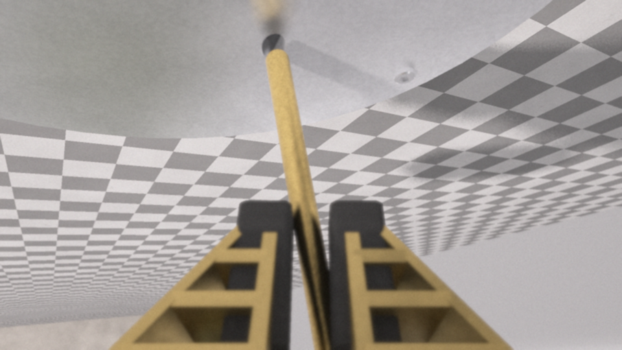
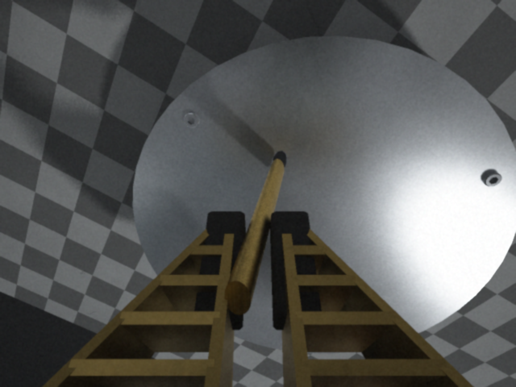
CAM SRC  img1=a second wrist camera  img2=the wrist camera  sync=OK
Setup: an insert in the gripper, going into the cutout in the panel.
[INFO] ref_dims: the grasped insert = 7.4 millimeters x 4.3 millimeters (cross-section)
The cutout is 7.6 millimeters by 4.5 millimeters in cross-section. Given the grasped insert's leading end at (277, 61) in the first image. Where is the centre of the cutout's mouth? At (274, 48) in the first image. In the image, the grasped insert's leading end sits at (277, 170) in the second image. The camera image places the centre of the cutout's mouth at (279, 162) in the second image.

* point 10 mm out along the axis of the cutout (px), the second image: (277, 175)
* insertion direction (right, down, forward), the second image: [0.11, -0.49, 0.87]
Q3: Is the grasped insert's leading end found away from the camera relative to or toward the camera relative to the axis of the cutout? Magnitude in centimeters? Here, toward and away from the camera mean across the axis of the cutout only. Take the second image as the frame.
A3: away, 0.11 cm
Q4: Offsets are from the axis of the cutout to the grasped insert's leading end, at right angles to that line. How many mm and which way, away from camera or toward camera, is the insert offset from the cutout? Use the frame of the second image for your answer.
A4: 1.1 mm away from the camera.
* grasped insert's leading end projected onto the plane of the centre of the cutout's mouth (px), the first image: (275, 44)
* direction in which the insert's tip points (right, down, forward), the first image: [-0.18, -0.94, 0.30]
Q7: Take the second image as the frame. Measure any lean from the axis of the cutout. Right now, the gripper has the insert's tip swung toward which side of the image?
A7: Right
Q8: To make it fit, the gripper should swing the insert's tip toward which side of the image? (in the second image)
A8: Left
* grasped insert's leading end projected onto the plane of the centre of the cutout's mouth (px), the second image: (277, 165)
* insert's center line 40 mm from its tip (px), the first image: (317, 284)
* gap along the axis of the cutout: 0.38 cm
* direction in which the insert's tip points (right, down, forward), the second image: [0.18, -0.46, 0.87]
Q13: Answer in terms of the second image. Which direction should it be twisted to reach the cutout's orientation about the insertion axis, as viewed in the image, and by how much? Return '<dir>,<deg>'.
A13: clockwise,9
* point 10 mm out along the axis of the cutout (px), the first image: (278, 94)
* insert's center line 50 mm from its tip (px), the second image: (241, 287)
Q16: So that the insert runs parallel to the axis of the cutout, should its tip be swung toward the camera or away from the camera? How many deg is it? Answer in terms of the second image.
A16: toward, 1°
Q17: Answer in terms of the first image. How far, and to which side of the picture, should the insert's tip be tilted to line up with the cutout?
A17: 4° to the right
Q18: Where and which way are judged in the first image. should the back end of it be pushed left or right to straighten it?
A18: left
